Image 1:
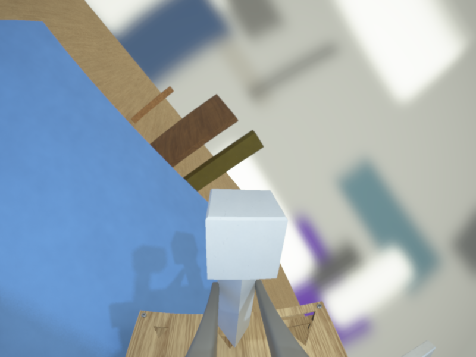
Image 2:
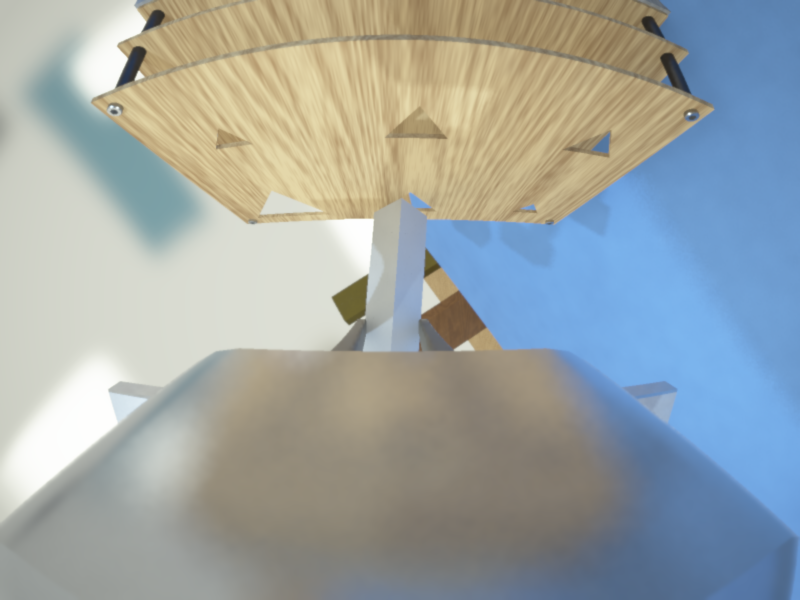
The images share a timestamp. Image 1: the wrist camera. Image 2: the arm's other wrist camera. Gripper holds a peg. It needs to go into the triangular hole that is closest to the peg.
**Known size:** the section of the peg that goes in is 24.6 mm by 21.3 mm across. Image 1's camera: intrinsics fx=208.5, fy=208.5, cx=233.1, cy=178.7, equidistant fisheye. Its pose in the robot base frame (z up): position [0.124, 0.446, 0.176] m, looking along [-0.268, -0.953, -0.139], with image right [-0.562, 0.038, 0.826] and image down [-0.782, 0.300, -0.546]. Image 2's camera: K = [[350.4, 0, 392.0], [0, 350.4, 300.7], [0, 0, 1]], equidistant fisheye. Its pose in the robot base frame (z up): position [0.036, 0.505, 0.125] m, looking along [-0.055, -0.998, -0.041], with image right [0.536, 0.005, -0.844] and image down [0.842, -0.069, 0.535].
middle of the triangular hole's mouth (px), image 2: [408, 205]
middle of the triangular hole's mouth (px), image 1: [229, 332]
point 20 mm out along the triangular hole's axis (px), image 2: [409, 248]

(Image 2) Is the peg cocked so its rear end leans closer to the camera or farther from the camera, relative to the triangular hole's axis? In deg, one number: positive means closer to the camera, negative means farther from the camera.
-0.6

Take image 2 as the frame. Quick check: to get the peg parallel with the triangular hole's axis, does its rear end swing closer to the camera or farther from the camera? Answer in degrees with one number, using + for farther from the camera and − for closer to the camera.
-0.6
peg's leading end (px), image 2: [400, 209]
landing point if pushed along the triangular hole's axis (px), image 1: [234, 334]
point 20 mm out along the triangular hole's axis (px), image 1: [228, 320]

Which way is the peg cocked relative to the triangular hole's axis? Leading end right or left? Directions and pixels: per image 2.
right

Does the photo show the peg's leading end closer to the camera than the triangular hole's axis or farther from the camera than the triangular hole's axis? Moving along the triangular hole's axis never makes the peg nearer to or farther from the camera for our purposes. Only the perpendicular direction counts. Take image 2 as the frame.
closer
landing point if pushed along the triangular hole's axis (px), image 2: [400, 204]
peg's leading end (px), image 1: [234, 332]
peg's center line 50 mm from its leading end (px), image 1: [237, 293]
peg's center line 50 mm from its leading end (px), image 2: [392, 323]
